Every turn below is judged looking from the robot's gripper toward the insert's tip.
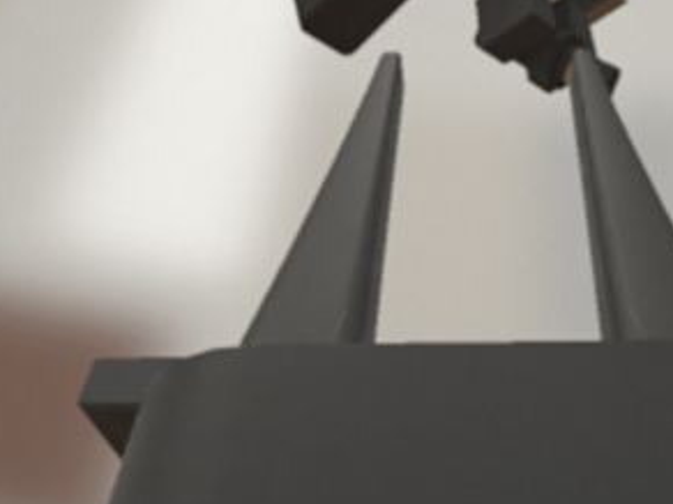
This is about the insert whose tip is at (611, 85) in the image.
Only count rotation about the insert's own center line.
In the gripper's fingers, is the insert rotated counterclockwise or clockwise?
clockwise
